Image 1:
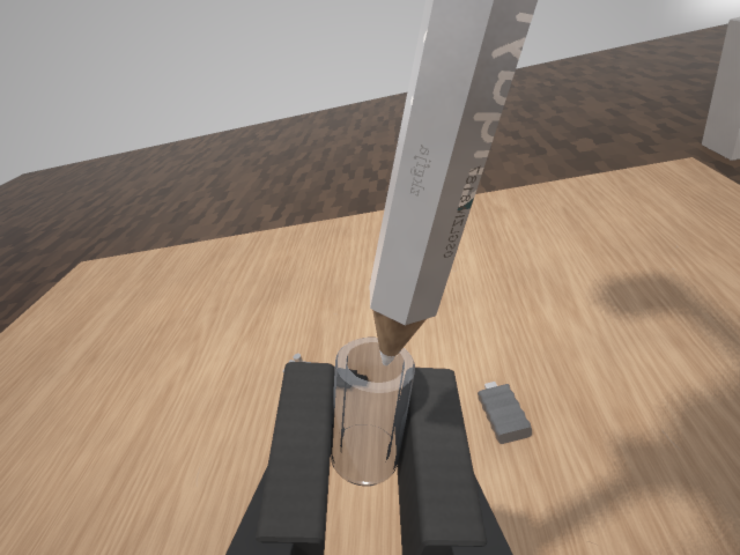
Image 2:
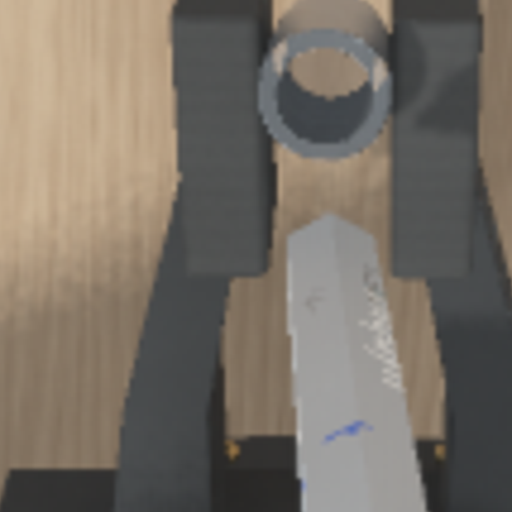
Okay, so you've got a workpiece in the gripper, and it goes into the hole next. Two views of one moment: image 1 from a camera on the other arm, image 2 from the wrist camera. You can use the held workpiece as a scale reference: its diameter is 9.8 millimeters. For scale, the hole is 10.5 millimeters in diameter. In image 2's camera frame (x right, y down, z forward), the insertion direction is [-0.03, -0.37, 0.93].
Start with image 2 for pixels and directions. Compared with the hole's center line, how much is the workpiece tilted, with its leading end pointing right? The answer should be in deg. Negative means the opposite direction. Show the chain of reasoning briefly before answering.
Leading end at [324, 217]
50 mm back along its center line: [352, 436]
If it were straight, that would be at [305, 397]
The difference has a component of 46.7 px right
At about 12.72 px/mm, that's 46.7 / 12.72 = 3.7 mm
Its back end leans asin(3.7 / 50) = 4° that way, so its leading end points left
Answer: -4
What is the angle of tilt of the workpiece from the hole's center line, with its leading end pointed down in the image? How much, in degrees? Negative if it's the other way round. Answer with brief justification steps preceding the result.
Leading end at [324, 217]
50 mm back along its center line: [352, 436]
If it were straight, that would be at [305, 397]
The difference has a component of 40.7 px down in the image
At about 11.73 px/mm, that's 40.7 / 11.73 = 3.5 mm
Its back end leans asin(3.5 / 50) = 4° that way, so its leading end points up in the image
Answer: -4
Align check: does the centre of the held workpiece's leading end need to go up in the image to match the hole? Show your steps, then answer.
Leading end at [324, 217], hole at [324, 96]
Gap along the axis ≈ 9.4 mm
Pushed straight in, it lands at [327, 193]
Its miss has a component of 97.2 px down in the image
Scale that way ≈ 9.06 px/mm
Offset = 97.2 / 9.06 = 10.7 mm
Answer: Yes
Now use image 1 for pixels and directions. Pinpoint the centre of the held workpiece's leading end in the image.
[385, 363]
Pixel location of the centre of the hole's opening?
[375, 361]
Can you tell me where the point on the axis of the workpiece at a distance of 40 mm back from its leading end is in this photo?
[462, 65]
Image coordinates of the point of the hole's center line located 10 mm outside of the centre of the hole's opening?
[380, 316]
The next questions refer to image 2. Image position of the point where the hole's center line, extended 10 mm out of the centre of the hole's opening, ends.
[321, 118]
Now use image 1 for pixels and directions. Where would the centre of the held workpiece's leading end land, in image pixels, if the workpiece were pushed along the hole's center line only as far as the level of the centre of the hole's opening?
[379, 407]
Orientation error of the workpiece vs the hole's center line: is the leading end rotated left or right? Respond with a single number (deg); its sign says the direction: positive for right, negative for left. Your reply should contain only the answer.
-5
